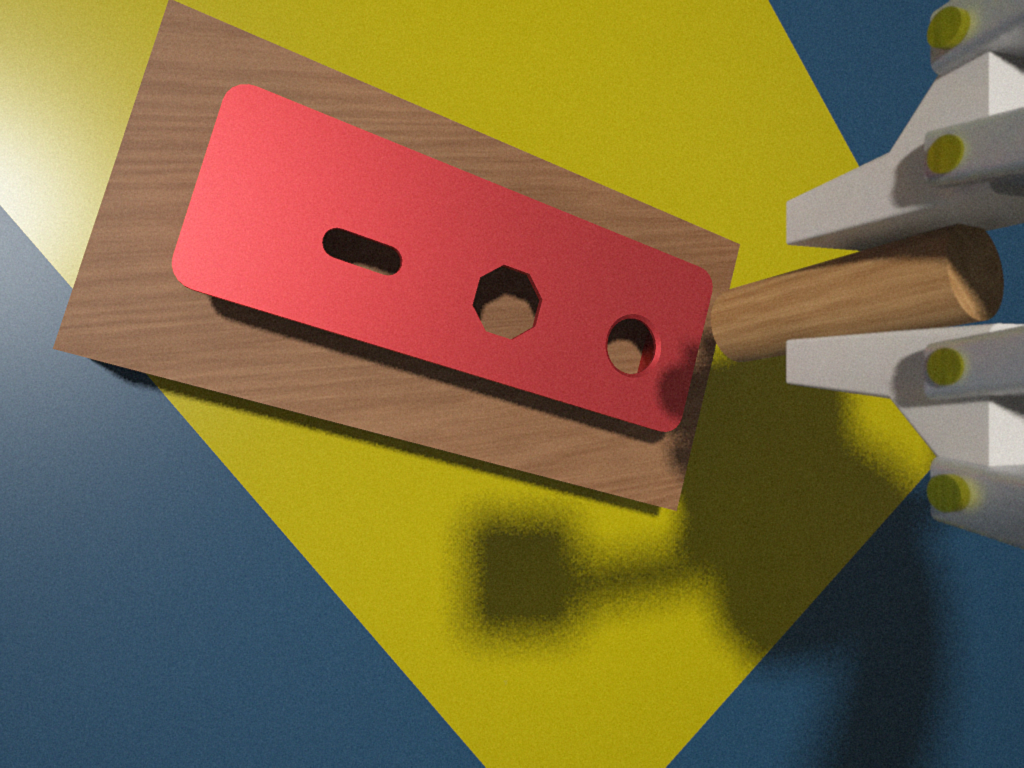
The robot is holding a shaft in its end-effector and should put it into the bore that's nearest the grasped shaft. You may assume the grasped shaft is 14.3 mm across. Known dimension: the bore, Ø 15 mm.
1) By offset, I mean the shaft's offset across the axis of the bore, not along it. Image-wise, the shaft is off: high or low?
High

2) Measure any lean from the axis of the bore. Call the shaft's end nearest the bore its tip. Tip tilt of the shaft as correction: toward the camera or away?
As correction, the tip should be tilted 9° away from the camera.

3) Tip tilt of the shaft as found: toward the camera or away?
As found, the tip is tilted 9° toward the camera.

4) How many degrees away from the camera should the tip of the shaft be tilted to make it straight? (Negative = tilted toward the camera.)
9°

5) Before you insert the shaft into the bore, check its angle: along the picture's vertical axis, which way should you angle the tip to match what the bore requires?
Up

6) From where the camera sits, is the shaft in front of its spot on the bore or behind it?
in front
